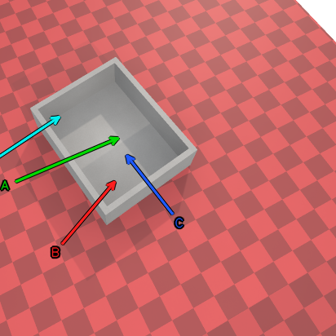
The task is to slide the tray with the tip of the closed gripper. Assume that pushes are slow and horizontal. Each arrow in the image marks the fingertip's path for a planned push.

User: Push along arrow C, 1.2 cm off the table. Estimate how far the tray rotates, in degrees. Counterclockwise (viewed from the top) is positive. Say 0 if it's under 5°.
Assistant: 0

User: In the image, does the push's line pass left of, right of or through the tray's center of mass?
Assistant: Through it

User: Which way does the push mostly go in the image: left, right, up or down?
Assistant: up
